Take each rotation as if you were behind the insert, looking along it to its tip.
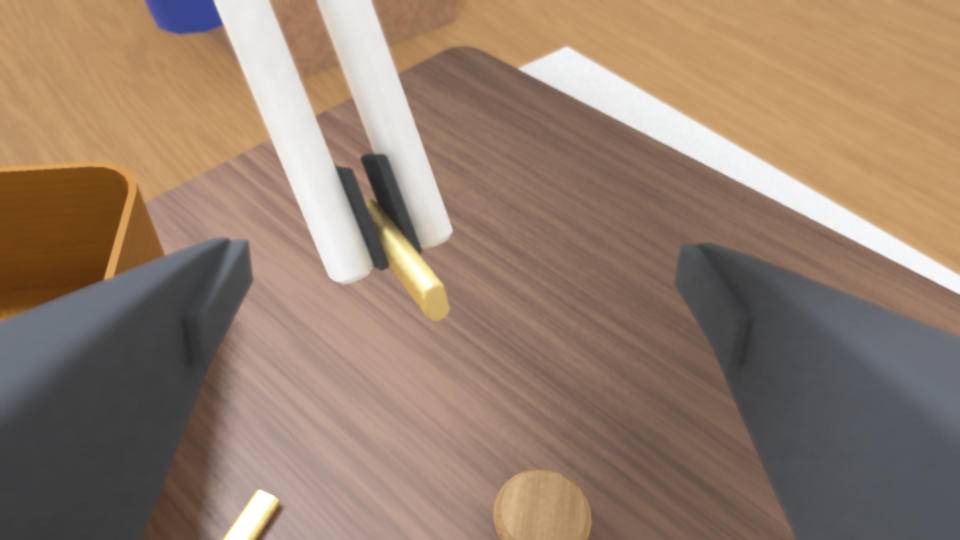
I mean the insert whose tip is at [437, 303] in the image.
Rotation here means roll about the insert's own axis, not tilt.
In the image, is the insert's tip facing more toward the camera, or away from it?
Toward

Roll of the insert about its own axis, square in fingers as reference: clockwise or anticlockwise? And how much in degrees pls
4° clockwise
